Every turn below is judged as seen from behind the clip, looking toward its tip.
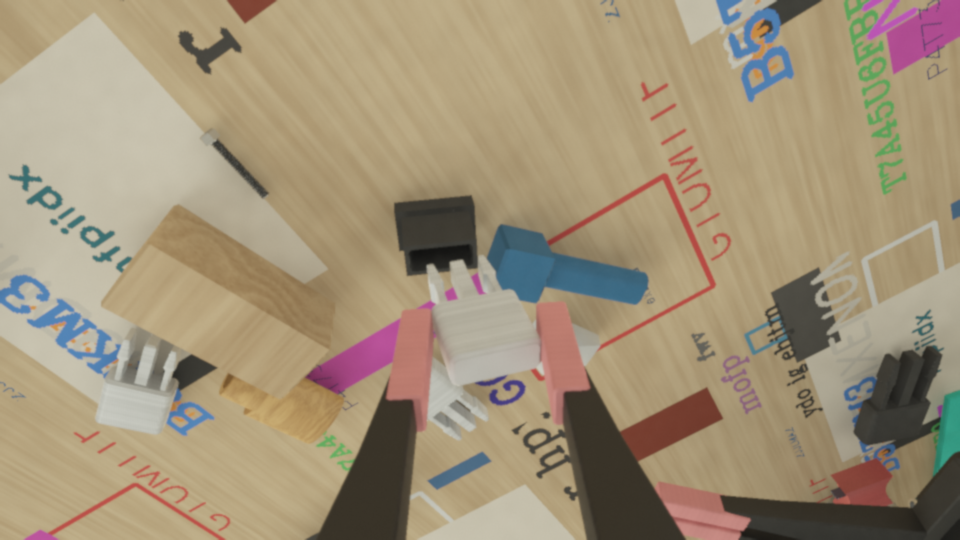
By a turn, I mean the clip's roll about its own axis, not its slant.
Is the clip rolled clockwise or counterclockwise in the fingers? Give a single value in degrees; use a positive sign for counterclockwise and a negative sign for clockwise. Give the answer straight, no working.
-1

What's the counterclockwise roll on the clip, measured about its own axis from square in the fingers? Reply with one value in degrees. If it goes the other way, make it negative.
-1
